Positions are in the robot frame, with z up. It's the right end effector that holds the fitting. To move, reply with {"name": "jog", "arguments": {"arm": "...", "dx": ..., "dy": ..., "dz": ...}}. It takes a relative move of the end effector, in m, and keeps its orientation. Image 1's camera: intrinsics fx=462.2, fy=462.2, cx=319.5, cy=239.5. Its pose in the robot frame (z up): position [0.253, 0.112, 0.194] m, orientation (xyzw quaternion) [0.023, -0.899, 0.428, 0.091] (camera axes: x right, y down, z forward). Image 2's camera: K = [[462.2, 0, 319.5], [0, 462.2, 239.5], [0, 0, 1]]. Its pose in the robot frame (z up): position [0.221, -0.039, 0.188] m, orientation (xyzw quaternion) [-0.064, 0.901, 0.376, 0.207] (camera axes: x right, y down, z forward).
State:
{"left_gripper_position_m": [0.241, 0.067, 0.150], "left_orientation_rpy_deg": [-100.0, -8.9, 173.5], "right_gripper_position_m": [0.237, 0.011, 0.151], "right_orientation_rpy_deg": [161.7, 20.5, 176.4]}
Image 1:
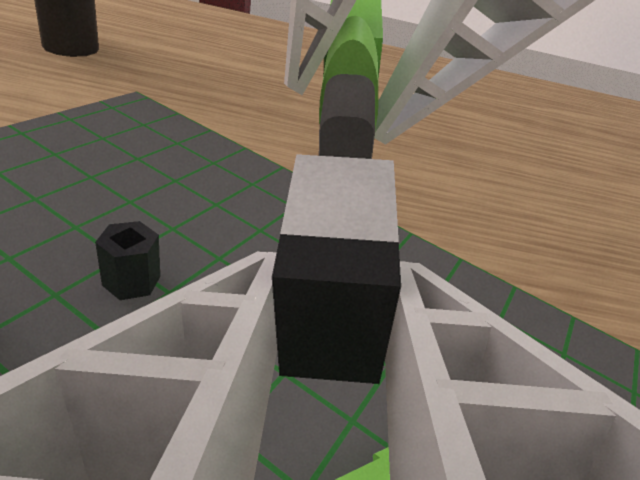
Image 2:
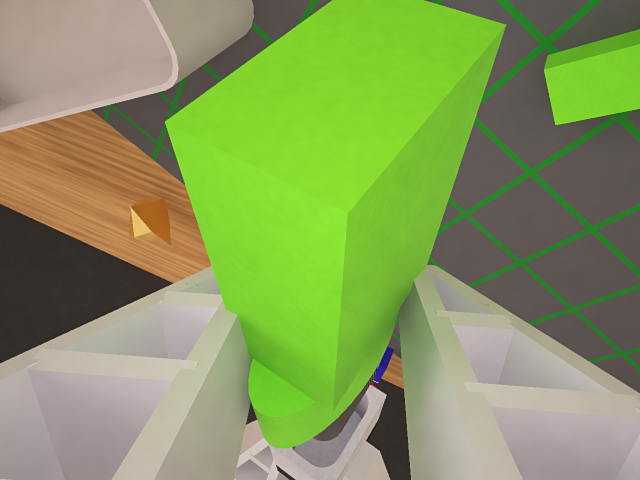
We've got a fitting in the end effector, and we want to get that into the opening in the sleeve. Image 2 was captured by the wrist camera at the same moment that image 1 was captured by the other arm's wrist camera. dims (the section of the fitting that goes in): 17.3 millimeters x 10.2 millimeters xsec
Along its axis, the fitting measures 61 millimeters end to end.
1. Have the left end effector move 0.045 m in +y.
{"name": "jog", "arguments": {"arm": "left", "dx": 0.000, "dy": 0.045, "dz": 0.000}}

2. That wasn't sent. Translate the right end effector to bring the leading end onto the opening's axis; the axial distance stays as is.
{"name": "jog", "arguments": {"arm": "right", "dx": 0.000, "dy": 0.000, "dz": 0.000}}
